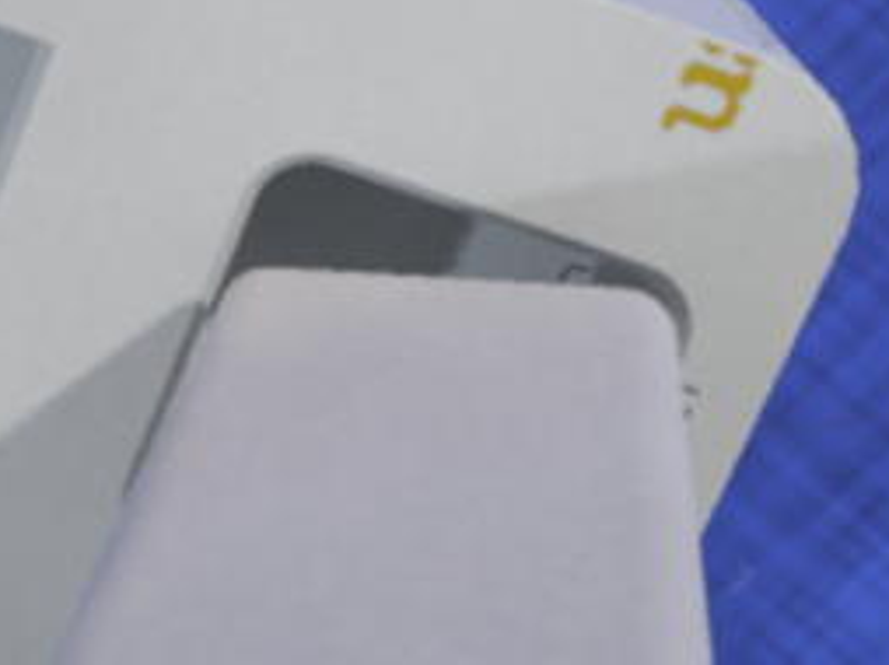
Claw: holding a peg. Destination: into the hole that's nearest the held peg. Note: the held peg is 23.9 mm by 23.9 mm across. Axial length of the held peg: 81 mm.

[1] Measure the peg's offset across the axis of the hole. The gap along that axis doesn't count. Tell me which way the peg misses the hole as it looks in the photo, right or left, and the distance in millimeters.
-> Right, 1.4 millimeters
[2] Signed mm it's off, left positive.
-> -1.4 mm
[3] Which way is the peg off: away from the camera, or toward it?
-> away
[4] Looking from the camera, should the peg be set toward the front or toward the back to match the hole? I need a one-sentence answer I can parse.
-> It should be set toward the front.
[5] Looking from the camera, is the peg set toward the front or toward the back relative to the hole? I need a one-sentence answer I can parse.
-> It is set toward the back.
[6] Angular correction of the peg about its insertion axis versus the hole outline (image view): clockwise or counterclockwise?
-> clockwise
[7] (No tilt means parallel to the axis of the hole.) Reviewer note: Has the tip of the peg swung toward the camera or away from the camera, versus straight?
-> The tip has swung 7° away from the camera.
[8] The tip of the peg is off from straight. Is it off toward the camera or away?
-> away
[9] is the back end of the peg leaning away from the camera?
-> no
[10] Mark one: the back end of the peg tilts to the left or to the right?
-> left
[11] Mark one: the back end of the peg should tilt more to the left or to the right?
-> right
